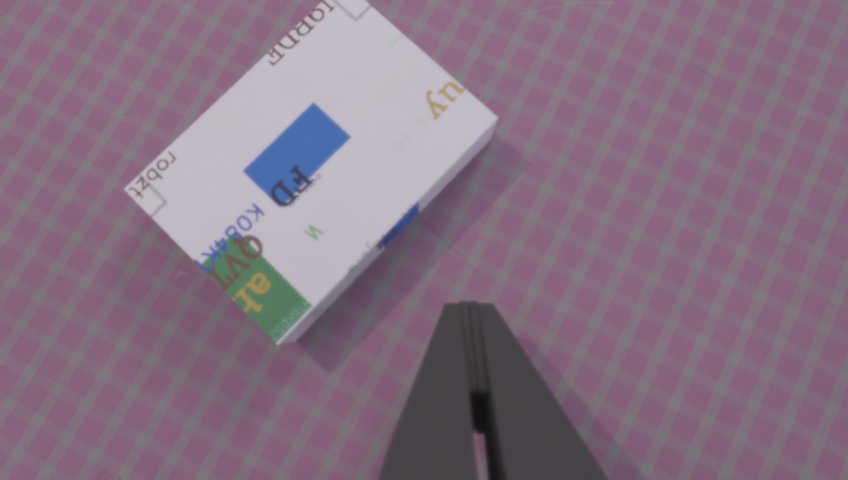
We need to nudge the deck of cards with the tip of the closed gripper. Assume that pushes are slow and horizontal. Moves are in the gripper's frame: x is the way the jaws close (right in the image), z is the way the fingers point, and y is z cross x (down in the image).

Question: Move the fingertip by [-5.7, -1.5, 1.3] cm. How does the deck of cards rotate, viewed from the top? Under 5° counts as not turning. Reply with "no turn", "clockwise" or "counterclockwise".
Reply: clockwise

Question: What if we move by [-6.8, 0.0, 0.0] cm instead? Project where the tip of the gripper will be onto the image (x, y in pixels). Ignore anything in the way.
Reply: [205, 322]

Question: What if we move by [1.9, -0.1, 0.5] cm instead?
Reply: [538, 306]

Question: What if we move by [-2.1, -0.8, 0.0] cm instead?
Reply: [383, 295]

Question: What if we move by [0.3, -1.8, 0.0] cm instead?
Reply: [484, 264]
